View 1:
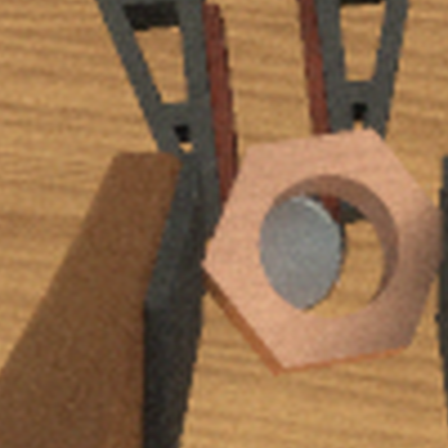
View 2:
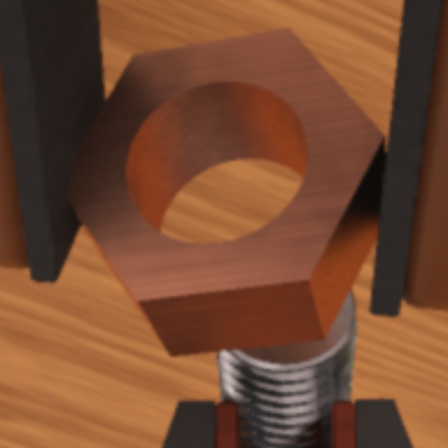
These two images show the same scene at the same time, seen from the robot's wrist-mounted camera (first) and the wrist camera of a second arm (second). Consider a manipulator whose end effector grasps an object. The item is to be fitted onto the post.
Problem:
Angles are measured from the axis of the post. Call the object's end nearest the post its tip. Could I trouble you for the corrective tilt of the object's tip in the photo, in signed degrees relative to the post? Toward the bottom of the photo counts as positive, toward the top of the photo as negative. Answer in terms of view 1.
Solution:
-10°
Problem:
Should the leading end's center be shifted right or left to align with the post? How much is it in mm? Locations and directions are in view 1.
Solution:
left, 3.2 mm
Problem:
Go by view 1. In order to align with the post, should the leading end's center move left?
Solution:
yes
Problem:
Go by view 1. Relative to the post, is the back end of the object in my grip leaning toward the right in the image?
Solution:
Yes
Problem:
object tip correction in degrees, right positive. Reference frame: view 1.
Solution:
6
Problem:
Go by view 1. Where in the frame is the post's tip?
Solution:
(283, 255)
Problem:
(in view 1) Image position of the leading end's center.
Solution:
(316, 260)
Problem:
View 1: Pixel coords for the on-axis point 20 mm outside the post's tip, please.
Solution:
(279, 263)
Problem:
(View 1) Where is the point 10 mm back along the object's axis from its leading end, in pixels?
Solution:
(328, 245)
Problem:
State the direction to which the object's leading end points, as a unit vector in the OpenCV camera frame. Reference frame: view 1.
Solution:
[-0.13, 0.30, 0.94]
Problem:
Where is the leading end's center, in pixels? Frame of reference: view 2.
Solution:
(240, 231)
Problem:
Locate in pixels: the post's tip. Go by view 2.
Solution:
(284, 306)
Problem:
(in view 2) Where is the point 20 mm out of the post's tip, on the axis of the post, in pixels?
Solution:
(282, 141)
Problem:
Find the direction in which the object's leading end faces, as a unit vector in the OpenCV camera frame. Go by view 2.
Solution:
[0.25, 0.35, 0.90]
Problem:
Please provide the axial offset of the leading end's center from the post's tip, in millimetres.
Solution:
9.6 mm
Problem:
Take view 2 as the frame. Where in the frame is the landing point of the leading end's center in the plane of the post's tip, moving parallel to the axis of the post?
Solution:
(245, 302)
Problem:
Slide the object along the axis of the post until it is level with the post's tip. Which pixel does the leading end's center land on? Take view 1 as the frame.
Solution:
(316, 257)
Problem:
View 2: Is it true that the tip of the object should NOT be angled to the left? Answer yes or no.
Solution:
no
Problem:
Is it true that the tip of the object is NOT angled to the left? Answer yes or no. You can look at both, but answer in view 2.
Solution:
yes
